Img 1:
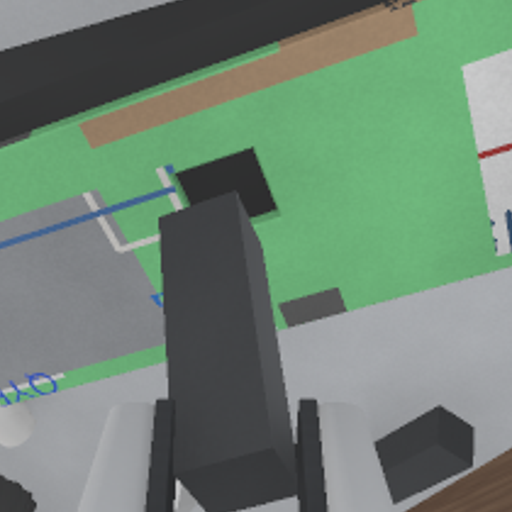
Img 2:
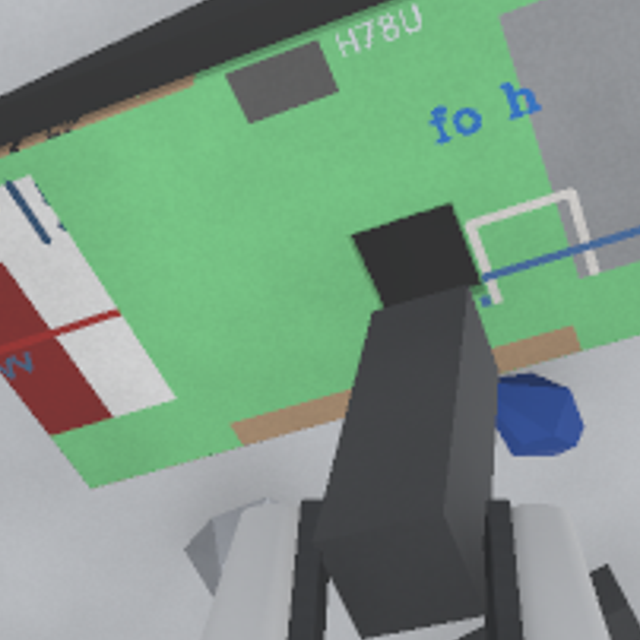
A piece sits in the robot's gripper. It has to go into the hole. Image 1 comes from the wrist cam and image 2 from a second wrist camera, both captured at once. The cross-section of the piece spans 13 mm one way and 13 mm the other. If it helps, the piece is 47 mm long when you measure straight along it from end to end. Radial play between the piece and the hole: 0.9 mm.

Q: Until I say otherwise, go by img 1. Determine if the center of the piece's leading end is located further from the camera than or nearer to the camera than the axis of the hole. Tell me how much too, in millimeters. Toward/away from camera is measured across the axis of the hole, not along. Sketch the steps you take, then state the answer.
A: Img 1: tip at (211, 232), hole at (227, 197)
Img 2: tip at (436, 341), hole at (417, 266)
Let g be the gap along the axis, d the offset away from img 1's camera, and s the offset to the right in img 1
s ≈ -2.6 mm
In img 1 it looks 5.5 mm out along the axis: 0.56 g + 0.83 d + 0.01 s = 5.5
In img 2 it looks 9.6 mm out along the axis: 0.53 g - 0.85 d - 0.02 s = 9.6
Solving: g = 13.8 mm, d = -2.6 mm
Answer: nearer, 2.6 mm
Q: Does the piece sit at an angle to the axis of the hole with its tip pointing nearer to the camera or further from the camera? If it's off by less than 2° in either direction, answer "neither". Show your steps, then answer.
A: If it were straight, the piece would be seen about 36° from end-on
It's seen about 43° from end-on
Its tail end leans 43 - 36 = 7° further from the camera, so its tip points nearer to the camera
Answer: nearer
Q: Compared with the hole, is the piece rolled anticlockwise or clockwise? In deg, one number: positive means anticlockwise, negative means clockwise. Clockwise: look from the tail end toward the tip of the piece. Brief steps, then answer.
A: Across its tip, its midline runs from (174, 244) to (249, 219)
Matched to the hole, that would run from (174, 244) to (249, 219)
So it's rolled about 0°
Answer: 0
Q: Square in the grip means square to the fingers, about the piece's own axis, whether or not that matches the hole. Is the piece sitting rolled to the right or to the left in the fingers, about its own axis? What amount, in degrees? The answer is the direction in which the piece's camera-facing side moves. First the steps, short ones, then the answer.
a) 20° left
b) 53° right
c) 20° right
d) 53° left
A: Across its tip, its midline runs from (174, 244) to (249, 219)
Square in the fingers, that would run from (171, 234) to (251, 229)
So it's rolled about 20° to the left
Answer: a
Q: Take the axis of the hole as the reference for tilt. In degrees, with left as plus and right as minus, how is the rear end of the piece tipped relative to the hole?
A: -5°
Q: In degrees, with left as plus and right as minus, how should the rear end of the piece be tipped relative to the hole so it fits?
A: +5°
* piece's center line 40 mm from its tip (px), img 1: (235, 440)
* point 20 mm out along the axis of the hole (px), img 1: (227, 269)
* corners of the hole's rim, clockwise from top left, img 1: (171, 175), (253, 148), (280, 217), (203, 241)
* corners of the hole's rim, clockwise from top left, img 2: (346, 238), (450, 204), (484, 293), (386, 323)
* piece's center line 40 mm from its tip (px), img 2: (407, 534)
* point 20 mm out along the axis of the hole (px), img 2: (416, 353)
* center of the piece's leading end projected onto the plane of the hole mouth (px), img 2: (435, 282)
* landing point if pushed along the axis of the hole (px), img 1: (212, 184)
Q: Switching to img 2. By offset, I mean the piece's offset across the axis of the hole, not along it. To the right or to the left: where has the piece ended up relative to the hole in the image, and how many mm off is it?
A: To the right, 2.5 mm
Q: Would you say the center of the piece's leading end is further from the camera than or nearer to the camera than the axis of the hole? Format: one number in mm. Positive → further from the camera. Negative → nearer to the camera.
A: 2.7
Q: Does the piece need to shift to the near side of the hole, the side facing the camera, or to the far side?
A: near
